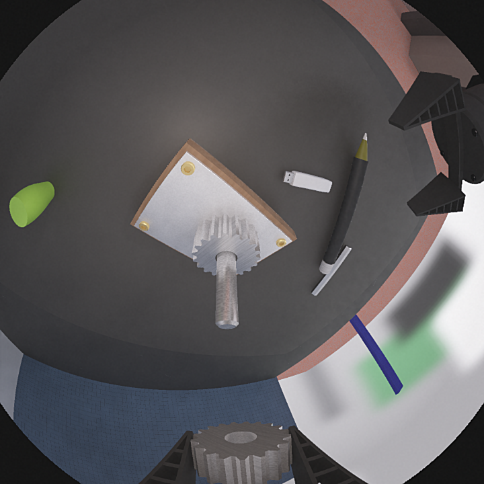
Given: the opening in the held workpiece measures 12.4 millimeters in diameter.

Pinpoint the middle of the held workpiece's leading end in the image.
(240, 437)
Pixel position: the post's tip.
(227, 326)
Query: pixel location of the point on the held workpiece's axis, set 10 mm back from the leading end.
(242, 455)
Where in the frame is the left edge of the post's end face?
(218, 326)
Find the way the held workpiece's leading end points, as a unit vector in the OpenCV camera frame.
[-0.06, -0.82, 0.57]
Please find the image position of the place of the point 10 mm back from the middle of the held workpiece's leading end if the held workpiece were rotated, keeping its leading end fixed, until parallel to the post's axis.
(242, 456)
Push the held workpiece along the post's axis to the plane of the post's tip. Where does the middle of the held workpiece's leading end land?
(234, 327)
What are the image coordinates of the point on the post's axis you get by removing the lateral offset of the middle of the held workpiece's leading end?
(232, 438)
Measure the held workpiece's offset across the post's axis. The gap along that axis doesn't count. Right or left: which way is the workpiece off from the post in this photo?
It's off to the right.
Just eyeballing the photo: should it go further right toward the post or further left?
It should go further left.
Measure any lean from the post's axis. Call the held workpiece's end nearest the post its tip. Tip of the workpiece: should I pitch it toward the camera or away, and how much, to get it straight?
Away, 8.3°
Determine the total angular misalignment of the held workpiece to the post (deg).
8.3
